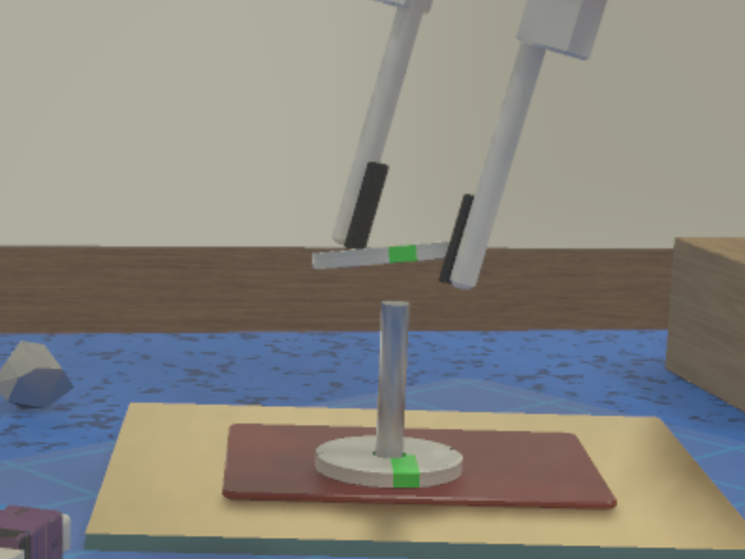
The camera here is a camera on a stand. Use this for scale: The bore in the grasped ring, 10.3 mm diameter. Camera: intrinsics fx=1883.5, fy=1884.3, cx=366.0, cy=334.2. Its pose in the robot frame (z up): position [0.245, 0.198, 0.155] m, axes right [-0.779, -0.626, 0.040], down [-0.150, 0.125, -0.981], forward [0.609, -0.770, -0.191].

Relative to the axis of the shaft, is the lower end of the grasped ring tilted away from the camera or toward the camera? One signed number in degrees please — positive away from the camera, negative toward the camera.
-8
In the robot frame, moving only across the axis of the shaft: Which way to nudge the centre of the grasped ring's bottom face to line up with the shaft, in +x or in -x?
+x
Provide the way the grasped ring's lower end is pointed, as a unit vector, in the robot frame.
[-0.19, 0.03, -0.98]
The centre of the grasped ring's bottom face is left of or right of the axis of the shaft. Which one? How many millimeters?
Left, 2 mm
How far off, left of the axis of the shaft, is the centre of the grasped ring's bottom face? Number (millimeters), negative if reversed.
2
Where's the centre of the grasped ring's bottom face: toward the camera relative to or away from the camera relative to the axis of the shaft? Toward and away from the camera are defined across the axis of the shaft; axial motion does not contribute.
Toward
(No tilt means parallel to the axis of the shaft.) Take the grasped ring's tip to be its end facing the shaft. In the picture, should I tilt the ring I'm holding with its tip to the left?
Yes
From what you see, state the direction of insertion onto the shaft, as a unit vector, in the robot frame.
[0.00, 0.00, -1.00]
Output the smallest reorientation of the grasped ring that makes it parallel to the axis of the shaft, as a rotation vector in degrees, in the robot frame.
[-2, -11, 0]
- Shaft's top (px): (395, 303)
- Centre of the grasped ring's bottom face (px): (389, 262)
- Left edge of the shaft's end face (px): (381, 302)
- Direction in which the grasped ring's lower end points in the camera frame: [0.09, 0.99, 0.05]
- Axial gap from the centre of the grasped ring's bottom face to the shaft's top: 14 mm
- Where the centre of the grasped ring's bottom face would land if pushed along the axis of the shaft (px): (387, 308)
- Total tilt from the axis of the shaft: 11°
